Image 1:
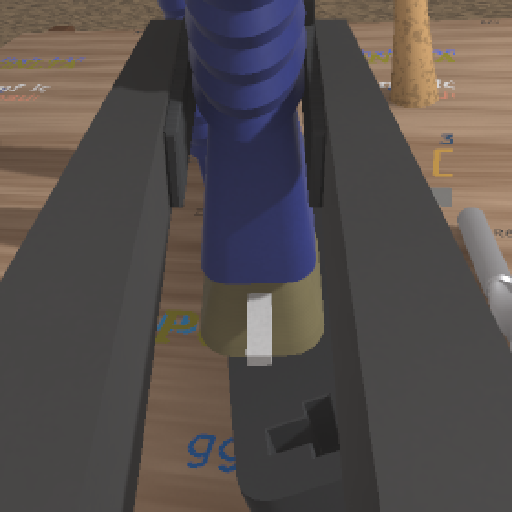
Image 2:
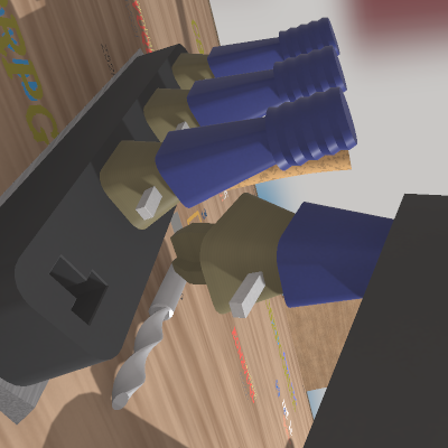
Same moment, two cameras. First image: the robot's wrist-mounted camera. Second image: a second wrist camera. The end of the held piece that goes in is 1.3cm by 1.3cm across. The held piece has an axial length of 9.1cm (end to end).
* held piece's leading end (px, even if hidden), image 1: [264, 330]
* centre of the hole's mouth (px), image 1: [301, 430]
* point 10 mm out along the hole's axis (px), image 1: [287, 396]
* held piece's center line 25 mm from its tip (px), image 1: [260, 247]
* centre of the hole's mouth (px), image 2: [78, 285]
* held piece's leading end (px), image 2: [178, 248]
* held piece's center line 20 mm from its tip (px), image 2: [254, 251]
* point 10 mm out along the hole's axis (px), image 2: [116, 272]
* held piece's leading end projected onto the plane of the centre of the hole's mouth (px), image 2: [82, 279]
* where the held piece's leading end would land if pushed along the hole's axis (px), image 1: [300, 421]
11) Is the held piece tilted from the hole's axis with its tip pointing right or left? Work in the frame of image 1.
left
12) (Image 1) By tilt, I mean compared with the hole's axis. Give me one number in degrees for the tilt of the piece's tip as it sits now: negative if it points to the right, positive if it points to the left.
+11°
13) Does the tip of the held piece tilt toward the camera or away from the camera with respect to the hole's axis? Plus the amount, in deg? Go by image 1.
17° away
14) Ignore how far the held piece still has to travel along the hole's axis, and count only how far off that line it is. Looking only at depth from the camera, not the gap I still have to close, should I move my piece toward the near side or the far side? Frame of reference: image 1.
Toward the near side.
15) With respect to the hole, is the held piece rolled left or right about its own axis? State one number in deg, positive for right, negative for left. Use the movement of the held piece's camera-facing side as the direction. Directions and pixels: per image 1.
-8
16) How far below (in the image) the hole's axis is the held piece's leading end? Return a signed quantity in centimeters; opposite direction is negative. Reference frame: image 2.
-0.10
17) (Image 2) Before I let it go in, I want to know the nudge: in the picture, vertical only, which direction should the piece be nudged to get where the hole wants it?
Down
